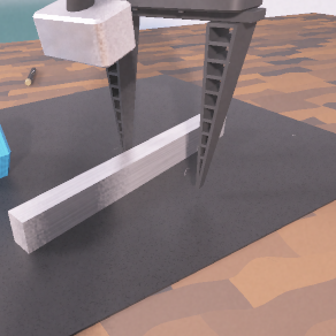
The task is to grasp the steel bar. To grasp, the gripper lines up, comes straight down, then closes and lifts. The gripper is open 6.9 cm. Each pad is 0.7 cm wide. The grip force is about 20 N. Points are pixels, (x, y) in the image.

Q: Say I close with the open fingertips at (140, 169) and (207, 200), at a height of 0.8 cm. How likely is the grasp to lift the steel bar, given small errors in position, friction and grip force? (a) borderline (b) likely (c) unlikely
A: c
